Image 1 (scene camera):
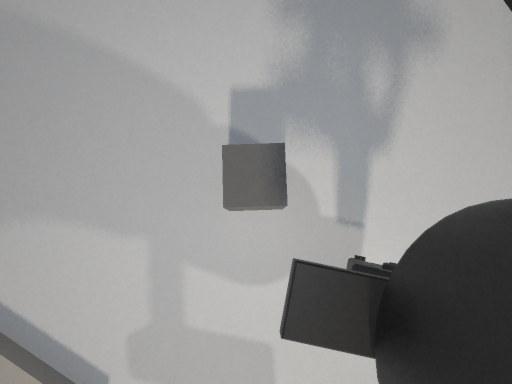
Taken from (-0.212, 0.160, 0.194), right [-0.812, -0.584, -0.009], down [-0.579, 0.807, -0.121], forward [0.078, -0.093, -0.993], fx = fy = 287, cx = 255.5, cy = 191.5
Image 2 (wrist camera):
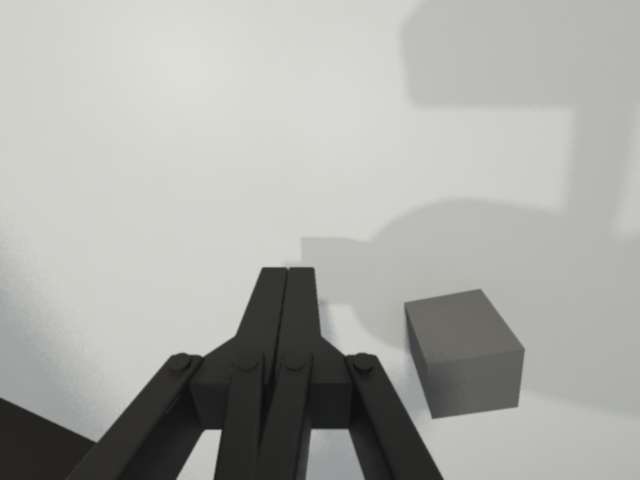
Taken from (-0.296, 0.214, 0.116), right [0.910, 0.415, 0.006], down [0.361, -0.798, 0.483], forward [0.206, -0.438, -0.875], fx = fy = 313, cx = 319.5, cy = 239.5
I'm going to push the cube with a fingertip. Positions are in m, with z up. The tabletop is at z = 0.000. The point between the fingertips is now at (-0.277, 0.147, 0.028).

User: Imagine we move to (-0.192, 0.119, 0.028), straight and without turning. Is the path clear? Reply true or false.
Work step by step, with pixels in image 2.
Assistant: Path of the gripper's tip: (289, 287) to (441, 395)
Height above the table: 0.028 m to 0.028 m
After 0.058 m, a finger hits the cube at (427, 366).
Answer: false
